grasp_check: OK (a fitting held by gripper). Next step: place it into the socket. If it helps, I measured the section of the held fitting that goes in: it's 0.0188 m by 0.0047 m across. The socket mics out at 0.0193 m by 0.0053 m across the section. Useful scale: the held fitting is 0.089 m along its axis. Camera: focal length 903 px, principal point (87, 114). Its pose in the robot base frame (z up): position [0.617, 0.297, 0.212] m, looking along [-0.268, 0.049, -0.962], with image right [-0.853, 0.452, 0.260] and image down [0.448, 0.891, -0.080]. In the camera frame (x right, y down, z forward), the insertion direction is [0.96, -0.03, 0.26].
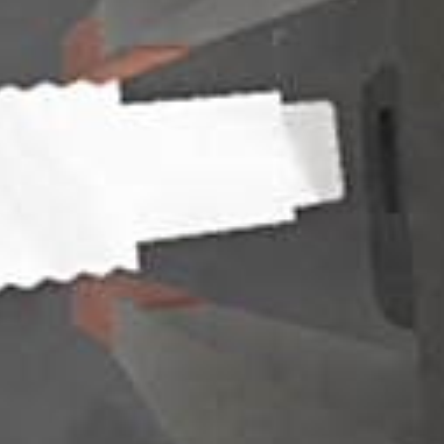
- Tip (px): (331, 150)
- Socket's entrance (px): (388, 160)
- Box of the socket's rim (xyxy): [377, 108, 399, 212]
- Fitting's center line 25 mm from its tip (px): (213, 163)
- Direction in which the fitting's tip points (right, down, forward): [0.95, -0.09, 0.31]
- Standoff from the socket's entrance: 7 mm
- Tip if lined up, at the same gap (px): (353, 161)
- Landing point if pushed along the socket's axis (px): (365, 148)
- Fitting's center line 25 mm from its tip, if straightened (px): (210, 154)
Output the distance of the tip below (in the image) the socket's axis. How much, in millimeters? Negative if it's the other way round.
-2
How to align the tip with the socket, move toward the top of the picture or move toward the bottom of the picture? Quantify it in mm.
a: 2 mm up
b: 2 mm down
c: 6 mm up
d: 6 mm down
b
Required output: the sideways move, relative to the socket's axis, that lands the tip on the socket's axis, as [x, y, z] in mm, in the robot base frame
[1.1, 2.2, 7.5]
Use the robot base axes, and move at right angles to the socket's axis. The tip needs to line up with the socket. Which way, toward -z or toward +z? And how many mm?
7 mm +z
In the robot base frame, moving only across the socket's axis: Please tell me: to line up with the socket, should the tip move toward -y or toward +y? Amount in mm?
2 mm +y
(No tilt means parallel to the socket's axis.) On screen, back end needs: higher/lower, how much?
Higher, 3.7°
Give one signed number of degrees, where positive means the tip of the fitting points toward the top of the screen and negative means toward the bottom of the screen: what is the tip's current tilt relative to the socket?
3.7
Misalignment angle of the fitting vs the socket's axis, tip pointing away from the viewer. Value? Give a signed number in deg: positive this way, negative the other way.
2.4
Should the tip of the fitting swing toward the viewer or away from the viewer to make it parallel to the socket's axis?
Toward
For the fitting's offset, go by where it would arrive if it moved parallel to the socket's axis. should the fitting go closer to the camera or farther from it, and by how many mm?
closer to the camera, 7 mm
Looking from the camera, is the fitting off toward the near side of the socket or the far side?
Far side
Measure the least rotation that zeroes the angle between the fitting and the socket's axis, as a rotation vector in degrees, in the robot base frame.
[1, 2, -4]
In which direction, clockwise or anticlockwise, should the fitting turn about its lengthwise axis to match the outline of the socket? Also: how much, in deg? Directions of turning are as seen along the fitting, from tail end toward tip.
0.0°
